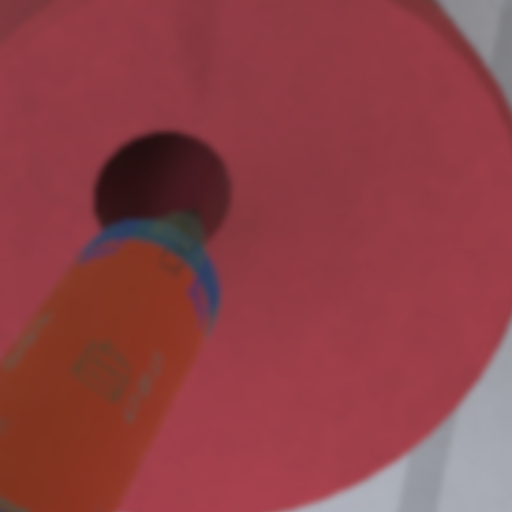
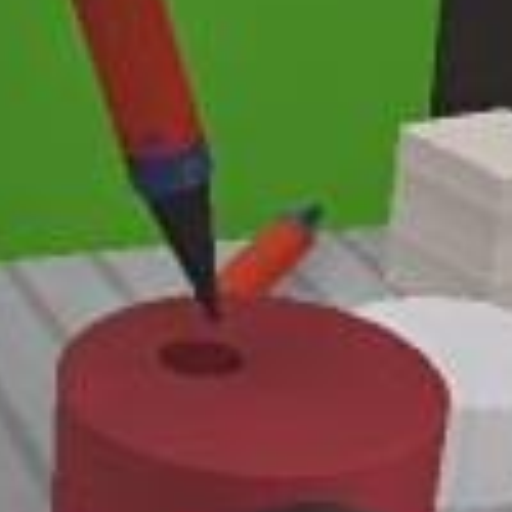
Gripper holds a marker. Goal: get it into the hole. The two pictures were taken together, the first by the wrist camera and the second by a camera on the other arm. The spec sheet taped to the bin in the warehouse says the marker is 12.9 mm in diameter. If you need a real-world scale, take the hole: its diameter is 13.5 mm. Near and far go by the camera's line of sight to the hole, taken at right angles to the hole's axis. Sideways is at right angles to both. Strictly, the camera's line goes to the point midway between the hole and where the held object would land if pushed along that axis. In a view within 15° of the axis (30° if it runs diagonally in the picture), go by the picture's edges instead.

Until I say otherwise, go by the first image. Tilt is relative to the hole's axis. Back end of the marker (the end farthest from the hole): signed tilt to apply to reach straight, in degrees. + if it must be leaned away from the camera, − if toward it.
12°

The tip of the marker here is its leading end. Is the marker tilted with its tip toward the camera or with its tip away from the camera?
It's tilted 12° with its tip away from the camera.

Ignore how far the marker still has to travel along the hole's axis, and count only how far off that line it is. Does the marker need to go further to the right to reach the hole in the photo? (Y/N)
N

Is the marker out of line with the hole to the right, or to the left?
right

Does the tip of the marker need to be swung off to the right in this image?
No.

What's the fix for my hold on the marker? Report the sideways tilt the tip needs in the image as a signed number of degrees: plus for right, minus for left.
-14°
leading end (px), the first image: (193, 215)
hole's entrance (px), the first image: (162, 196)
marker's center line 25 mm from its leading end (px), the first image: (144, 292)
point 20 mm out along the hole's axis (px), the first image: (189, 278)
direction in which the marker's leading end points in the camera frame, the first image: [0.31, -0.35, 0.89]
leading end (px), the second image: (215, 321)
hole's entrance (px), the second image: (201, 358)
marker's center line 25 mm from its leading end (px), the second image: (172, 177)
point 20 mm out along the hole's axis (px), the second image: (209, 240)
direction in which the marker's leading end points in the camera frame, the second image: [0.34, 0.84, 0.42]
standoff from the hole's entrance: 6 mm
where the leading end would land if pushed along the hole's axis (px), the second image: (212, 355)
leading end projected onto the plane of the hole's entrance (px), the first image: (185, 192)
